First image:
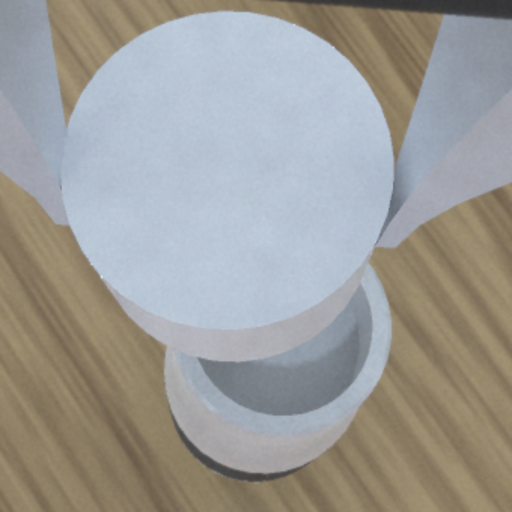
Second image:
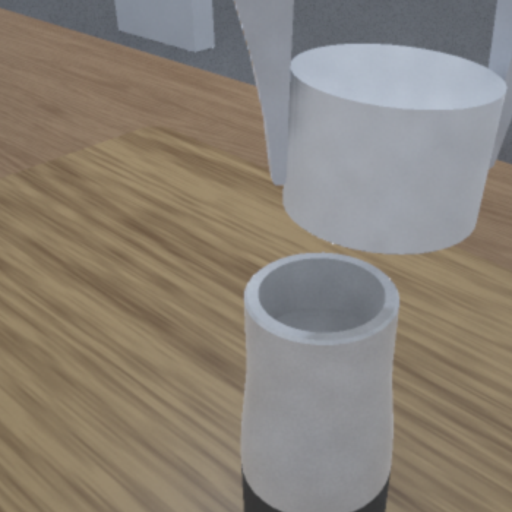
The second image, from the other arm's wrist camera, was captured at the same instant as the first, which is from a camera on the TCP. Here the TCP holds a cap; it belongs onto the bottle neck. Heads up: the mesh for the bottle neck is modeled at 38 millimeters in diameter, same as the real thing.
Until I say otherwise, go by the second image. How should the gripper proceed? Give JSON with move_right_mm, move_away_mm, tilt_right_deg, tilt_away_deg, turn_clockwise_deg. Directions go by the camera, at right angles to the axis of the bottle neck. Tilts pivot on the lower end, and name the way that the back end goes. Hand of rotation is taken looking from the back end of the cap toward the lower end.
{"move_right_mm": -11.8, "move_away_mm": 6.2, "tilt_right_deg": -3, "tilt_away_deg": -2, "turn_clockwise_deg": 0}
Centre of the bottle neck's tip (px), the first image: (282, 324)
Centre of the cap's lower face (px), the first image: (234, 224)
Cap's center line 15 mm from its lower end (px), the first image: (230, 195)
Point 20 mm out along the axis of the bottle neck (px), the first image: (291, 300)
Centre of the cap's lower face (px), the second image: (379, 205)
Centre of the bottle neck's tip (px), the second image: (321, 292)
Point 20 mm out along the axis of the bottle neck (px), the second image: (324, 221)
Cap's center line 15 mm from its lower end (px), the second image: (388, 139)
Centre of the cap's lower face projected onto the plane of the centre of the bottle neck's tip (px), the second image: (370, 310)
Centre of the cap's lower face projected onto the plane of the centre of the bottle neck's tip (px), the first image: (229, 268)

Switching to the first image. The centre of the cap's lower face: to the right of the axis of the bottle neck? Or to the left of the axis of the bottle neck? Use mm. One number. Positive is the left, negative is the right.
9

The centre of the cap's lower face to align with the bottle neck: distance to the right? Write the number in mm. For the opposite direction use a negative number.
9
